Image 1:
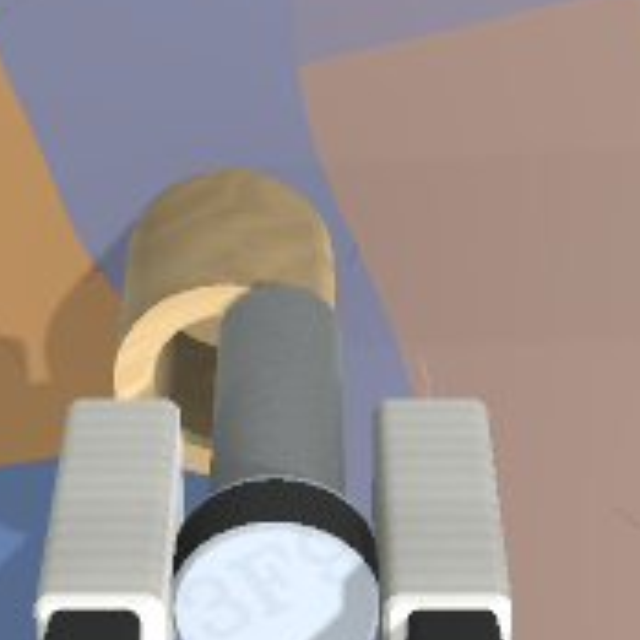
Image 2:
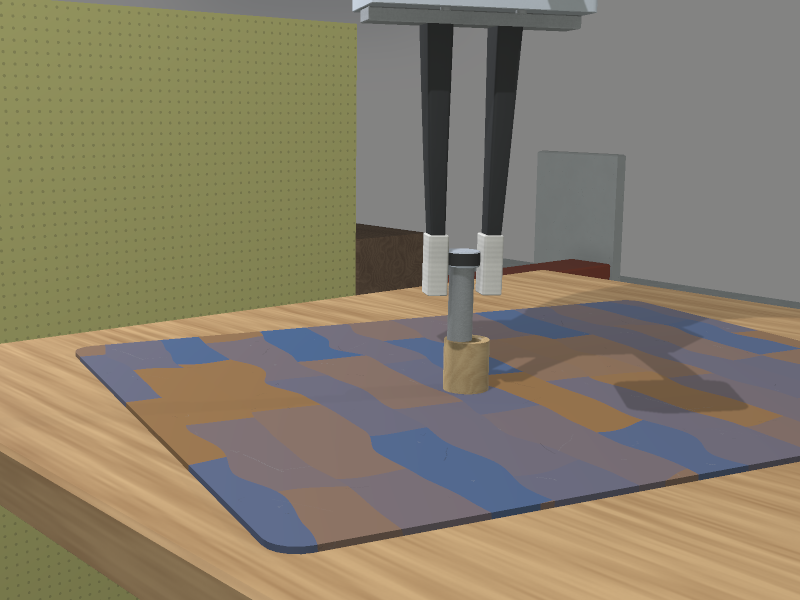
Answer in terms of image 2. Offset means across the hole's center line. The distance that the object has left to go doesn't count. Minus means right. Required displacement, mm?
-3.5 mm
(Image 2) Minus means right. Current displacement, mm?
3.5 mm
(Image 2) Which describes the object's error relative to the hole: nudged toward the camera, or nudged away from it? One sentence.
It's nudged toward the camera.
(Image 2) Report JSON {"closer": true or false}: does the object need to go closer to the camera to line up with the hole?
{"closer": false}
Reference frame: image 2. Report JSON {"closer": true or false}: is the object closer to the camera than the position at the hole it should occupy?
{"closer": true}
